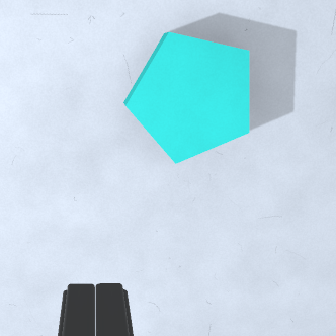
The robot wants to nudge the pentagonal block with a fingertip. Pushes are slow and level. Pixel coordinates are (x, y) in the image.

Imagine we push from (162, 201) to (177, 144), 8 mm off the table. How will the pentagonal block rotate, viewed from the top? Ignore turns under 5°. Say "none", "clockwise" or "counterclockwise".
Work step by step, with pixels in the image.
In the image, it goes mostly up.
The center of mass is at (190, 97).
The push's line passes through the center of mass.
Pushing up, through the center of mass, slides it with almost no turn.
Answer: none
